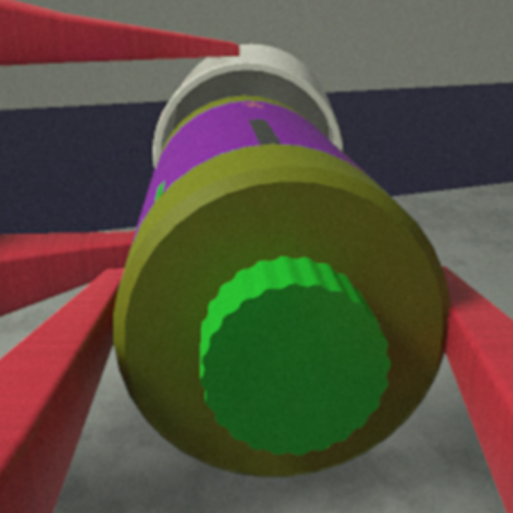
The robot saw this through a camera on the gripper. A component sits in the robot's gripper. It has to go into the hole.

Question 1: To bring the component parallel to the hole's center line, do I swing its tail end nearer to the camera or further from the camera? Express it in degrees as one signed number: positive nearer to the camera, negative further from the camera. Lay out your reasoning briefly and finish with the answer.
Leading end at [245, 186]
50 mm back along its center line: [258, 232]
If it were straight, that would be at [238, 247]
The difference has a component of 16.8 px nearer to the camera
At about 3.77 px/mm, that's 16.8 / 3.77 = 4.5 mm
Its tail end leans asin(4.5 / 50) = 5° that way, so its leading end points further from the camera
=> -5
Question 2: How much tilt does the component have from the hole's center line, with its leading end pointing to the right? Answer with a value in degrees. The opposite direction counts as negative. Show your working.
Leading end at [245, 186]
50 mm back along its center line: [258, 232]
If it were straight, that would be at [238, 247]
The difference has a component of 17.6 px to the right
At about 4.06 px/mm, that's 17.6 / 4.06 = 4.3 mm
Its tail end leans asin(4.3 / 50) = 5° that way, so its leading end points to the left
=> -5
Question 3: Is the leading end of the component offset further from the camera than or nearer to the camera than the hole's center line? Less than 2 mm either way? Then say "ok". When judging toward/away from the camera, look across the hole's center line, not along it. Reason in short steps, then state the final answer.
Leading end at [245, 186], hole at [248, 159]
Gap along the axis ≈ 29.9 mm
Pushed straight in, it lands at [248, 161]
Its miss has a component of 2.1 px further from the camera
Scale that way ≈ 2.75 px/mm
Offset = 2.1 / 2.75 = 0.8 mm
=> ok
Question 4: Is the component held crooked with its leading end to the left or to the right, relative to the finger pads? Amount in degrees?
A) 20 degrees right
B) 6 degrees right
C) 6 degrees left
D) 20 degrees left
C
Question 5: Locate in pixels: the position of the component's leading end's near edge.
[255, 102]
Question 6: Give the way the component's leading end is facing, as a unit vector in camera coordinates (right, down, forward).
[-0.11, -0.30, 0.95]
